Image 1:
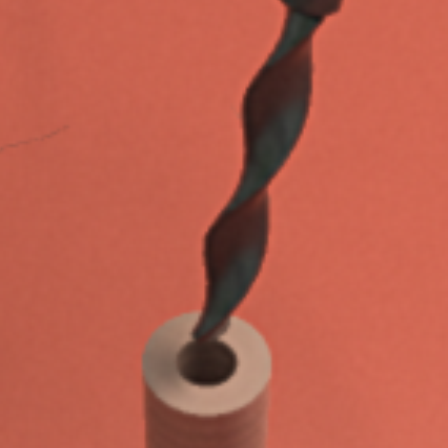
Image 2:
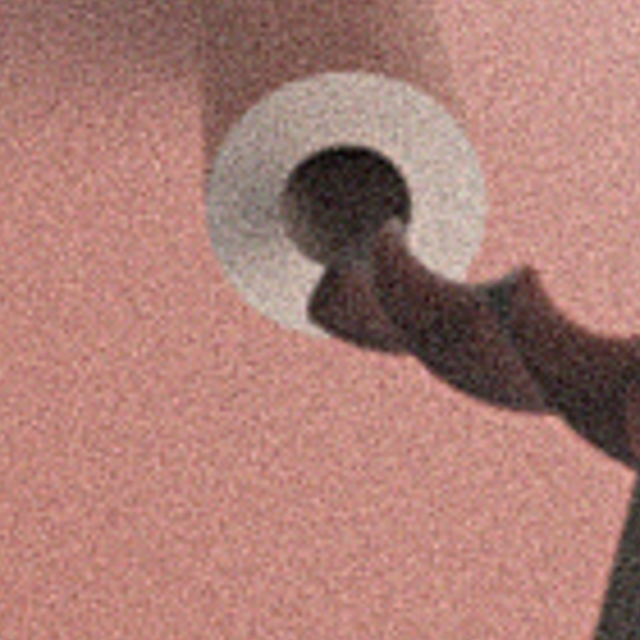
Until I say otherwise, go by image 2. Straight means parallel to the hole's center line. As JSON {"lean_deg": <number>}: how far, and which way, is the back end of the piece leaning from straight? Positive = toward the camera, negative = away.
{"lean_deg": 9}
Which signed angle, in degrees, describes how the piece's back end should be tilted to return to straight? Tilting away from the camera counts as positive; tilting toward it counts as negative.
+9°
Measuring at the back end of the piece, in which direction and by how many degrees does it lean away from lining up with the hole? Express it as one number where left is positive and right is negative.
-19°
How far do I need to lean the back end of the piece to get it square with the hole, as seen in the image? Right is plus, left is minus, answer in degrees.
-19°
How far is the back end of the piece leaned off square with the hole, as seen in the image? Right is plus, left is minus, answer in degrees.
19°
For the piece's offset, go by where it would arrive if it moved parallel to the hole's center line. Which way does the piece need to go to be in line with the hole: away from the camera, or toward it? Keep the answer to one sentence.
It needs to go toward the camera.
